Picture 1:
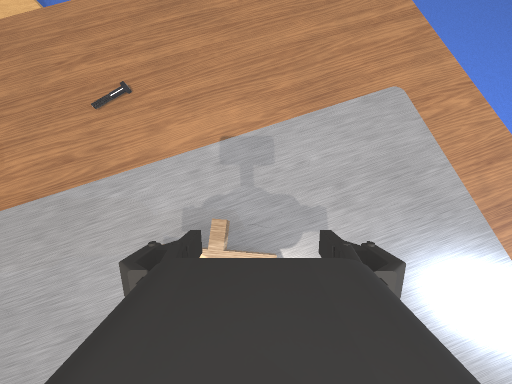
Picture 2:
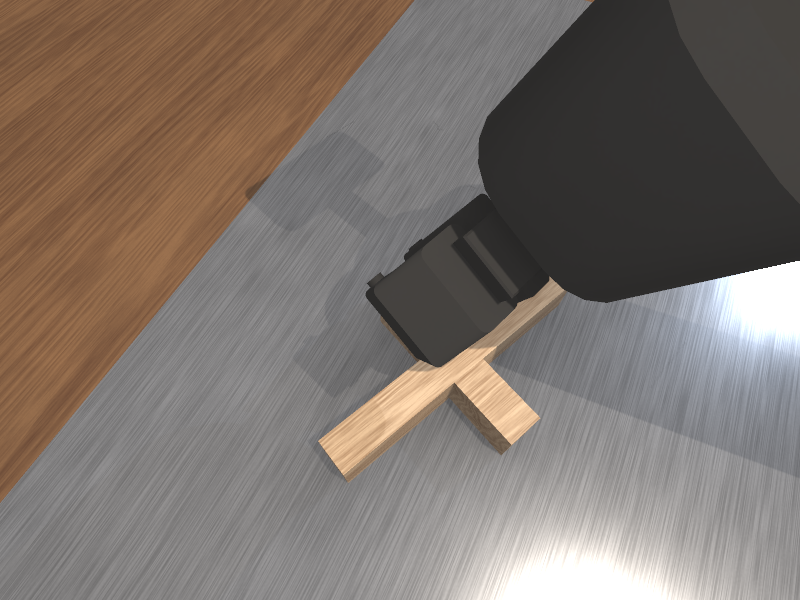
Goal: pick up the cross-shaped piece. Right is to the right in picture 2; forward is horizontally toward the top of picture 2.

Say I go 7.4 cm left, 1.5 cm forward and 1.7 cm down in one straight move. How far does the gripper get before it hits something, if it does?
All the way
